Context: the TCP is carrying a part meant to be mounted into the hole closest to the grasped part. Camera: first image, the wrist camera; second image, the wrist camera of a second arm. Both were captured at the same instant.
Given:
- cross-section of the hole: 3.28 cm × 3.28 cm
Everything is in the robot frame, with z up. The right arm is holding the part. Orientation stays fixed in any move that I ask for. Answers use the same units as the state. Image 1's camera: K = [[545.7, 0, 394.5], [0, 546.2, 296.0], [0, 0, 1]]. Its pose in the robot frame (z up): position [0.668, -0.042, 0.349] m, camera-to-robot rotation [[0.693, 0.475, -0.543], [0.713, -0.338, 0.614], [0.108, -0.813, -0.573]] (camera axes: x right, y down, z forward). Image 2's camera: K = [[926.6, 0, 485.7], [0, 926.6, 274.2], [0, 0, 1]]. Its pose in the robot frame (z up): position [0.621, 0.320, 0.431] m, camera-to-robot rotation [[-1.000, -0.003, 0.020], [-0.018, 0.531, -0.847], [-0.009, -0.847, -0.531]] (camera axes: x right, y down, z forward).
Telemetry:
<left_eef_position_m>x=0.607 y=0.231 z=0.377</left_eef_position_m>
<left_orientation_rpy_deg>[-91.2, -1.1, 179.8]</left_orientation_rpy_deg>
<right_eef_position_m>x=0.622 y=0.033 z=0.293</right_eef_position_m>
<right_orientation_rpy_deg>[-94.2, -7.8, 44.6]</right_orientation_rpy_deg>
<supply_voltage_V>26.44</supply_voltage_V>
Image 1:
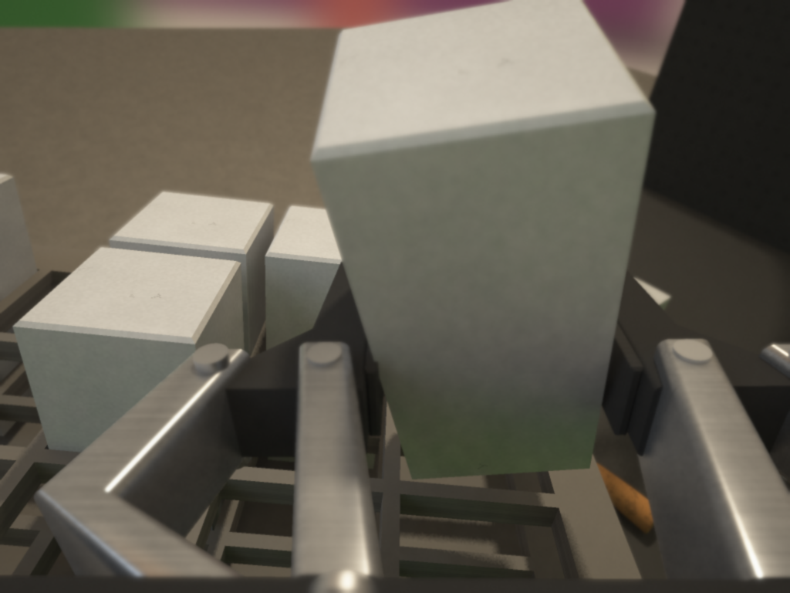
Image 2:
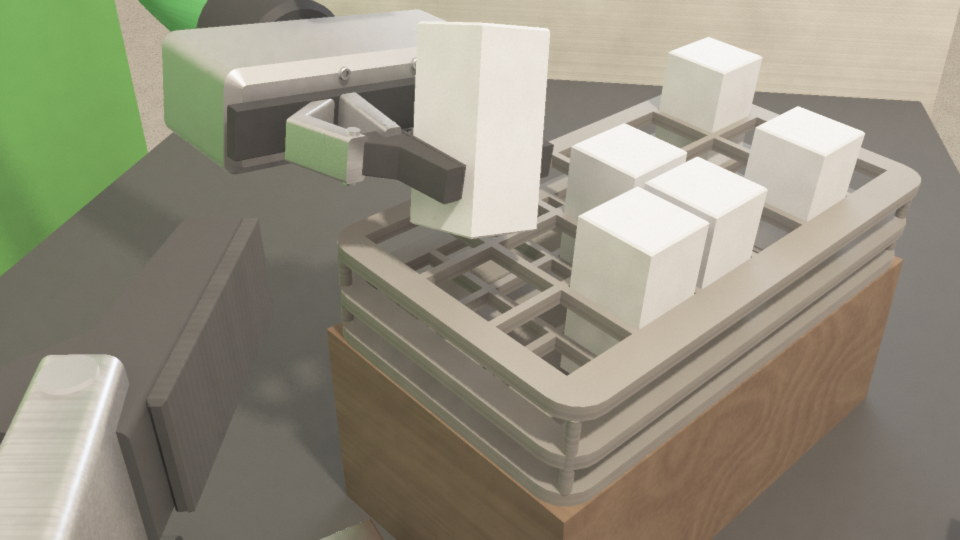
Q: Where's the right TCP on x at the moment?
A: 0.622
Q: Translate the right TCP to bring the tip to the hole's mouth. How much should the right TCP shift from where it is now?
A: x=-0.006 y=0.006 z=-0.019
